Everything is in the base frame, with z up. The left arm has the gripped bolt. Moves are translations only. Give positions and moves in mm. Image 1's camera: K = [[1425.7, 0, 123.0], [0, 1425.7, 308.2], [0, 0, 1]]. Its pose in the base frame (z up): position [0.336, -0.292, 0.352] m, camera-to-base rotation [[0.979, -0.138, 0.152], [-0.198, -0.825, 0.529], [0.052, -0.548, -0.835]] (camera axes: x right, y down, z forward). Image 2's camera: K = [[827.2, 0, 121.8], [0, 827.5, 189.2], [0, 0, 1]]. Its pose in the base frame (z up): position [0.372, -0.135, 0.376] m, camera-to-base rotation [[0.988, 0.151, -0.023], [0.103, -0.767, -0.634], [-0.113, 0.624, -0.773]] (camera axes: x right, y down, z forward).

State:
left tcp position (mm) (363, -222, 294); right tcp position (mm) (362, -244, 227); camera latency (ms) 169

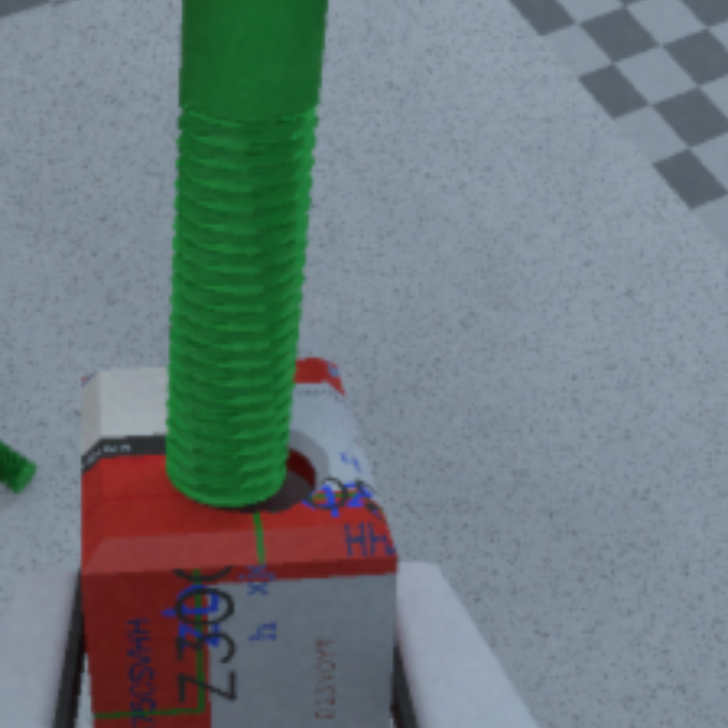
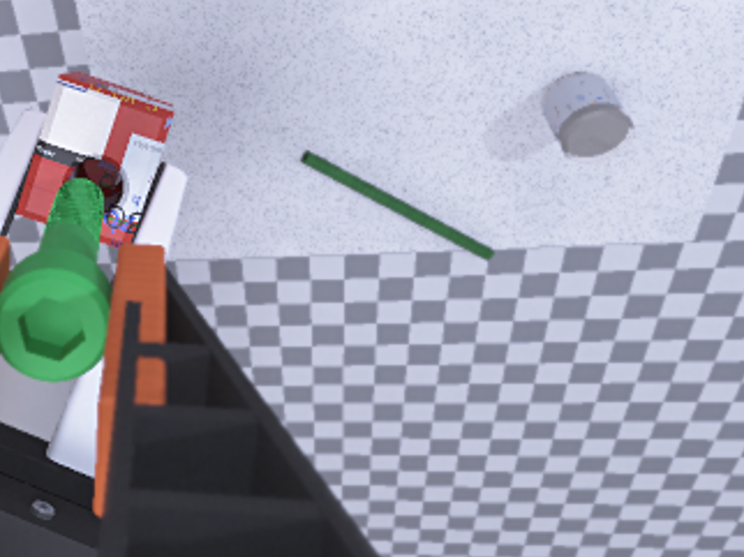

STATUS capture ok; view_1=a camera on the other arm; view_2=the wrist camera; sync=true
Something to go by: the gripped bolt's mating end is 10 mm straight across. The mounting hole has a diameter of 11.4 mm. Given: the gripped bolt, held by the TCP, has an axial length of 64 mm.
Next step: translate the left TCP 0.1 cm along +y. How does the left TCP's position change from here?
(0, 1, 0)
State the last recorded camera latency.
169 ms
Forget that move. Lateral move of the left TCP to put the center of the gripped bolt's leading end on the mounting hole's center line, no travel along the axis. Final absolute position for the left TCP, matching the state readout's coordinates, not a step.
(366, -219, 293)
